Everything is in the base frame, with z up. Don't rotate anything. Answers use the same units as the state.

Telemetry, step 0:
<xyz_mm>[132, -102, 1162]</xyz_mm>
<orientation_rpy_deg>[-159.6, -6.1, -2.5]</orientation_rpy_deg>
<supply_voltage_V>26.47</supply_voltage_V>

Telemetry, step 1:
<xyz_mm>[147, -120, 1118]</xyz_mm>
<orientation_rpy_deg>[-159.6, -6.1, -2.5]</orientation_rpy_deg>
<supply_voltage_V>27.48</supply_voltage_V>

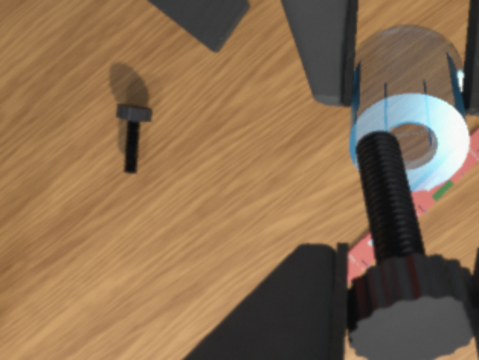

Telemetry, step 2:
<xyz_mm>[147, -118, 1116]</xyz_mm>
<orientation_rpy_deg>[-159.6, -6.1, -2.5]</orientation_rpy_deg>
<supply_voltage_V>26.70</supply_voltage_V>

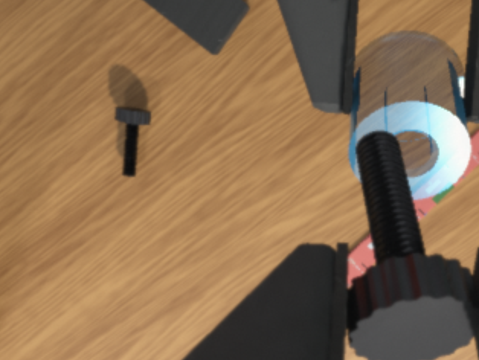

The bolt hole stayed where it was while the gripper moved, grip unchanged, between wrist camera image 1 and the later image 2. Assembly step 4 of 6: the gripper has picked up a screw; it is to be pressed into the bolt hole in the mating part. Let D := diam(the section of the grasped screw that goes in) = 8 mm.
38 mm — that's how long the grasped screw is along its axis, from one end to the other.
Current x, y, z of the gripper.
[147, -118, 1116]

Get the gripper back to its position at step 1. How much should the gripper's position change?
[0, -2, 2]

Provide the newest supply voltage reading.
26.70 V
